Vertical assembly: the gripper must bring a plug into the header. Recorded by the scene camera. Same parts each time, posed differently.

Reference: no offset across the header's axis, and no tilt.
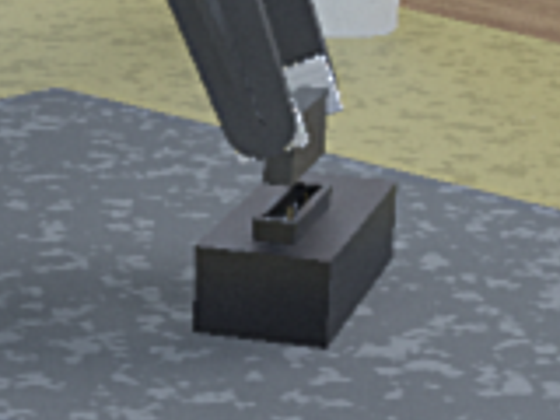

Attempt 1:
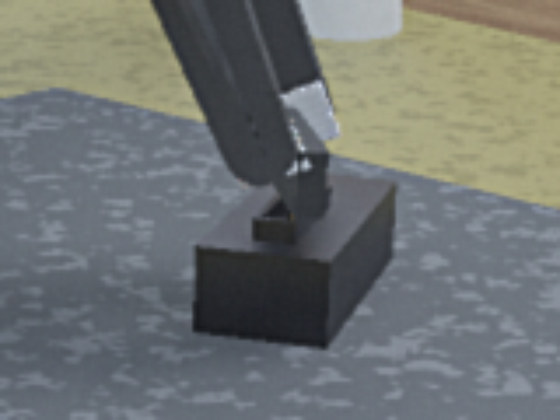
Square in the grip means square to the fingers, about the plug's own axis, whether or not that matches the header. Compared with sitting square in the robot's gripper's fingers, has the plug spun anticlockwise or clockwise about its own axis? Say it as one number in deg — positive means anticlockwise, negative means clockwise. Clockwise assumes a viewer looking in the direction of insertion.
29

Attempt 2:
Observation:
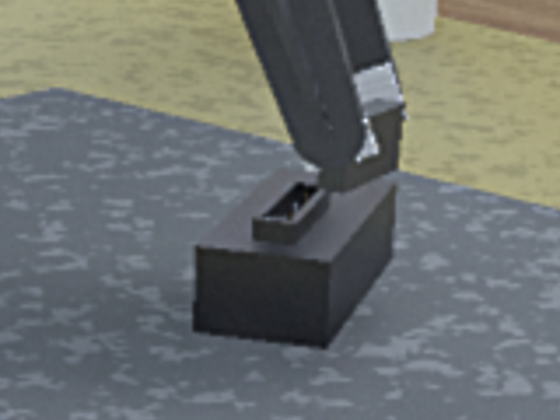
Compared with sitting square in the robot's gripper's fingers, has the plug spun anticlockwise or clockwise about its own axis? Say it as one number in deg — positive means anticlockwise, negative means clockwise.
-11

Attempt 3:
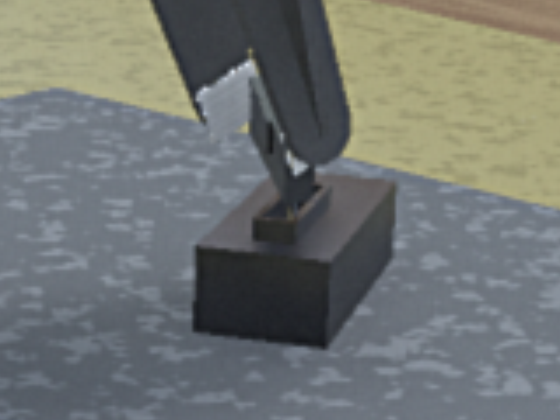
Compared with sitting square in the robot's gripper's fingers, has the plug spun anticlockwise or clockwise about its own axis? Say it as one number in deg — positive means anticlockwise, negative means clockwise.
-22

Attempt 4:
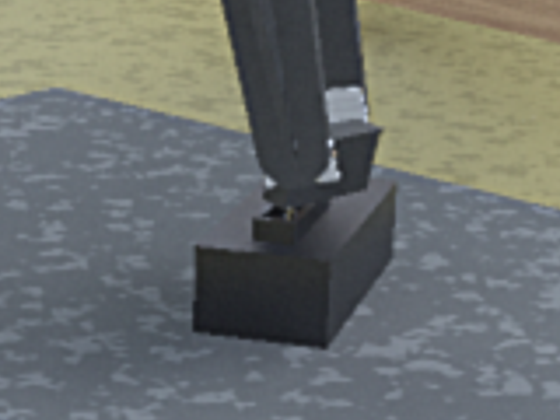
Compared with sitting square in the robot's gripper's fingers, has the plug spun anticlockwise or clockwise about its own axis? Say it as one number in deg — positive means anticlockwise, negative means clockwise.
-24

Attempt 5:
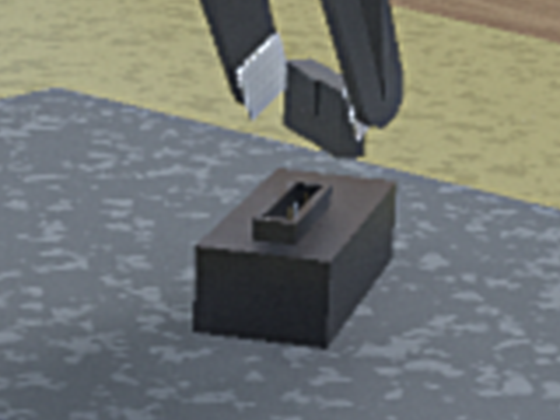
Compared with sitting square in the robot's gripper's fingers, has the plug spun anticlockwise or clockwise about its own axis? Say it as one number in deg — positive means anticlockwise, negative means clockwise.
-30
